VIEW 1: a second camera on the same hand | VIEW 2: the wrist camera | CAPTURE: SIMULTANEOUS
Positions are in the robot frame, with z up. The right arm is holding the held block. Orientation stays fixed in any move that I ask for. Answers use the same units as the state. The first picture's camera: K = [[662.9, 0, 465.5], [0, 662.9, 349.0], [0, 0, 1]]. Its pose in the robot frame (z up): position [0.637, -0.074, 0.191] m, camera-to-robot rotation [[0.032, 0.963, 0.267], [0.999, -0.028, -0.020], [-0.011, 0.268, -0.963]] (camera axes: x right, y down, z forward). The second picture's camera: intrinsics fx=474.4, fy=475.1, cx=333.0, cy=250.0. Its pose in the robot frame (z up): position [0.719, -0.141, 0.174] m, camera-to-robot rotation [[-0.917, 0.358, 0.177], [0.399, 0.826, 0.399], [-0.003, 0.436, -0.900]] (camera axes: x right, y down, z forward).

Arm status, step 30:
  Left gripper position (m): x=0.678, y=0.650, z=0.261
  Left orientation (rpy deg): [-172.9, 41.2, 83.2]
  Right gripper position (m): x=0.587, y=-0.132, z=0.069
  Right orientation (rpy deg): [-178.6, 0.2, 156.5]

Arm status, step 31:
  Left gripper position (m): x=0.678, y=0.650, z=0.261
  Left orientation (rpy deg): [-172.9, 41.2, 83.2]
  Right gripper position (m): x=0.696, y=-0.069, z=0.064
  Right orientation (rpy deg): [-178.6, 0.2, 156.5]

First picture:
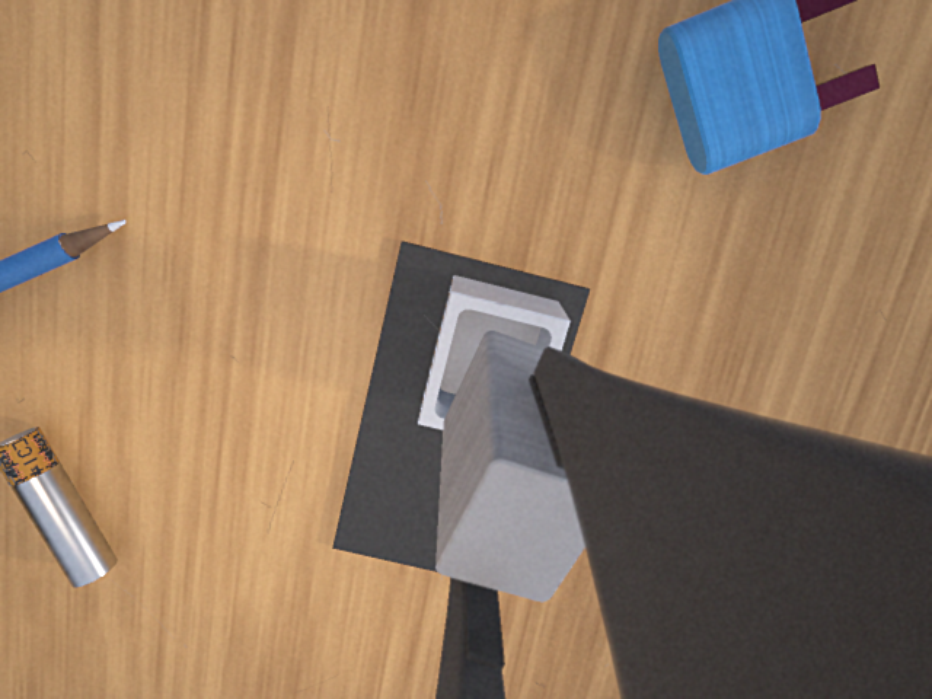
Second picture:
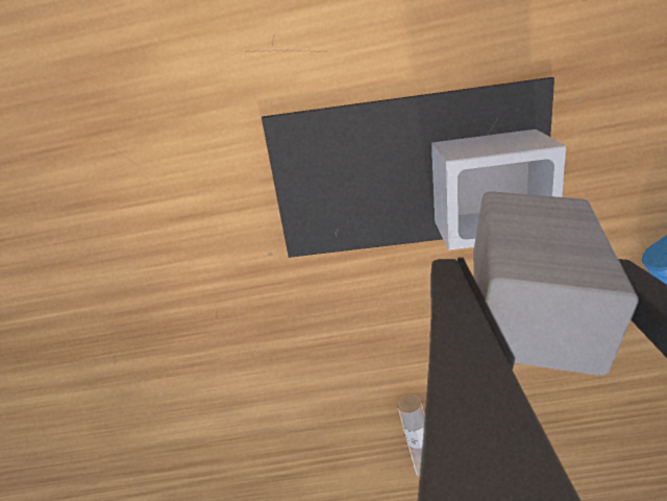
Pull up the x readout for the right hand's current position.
0.696
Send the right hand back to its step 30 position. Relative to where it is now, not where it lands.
x=-0.109, y=-0.063, z=0.005
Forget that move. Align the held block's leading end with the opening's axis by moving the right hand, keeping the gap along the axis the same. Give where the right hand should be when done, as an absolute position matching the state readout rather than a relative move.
x=0.696, y=-0.072, z=0.064
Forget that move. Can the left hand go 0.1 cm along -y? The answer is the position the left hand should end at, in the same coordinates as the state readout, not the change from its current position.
x=0.678, y=0.649, z=0.261
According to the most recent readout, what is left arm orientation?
[-172.9, 41.2, 83.2]
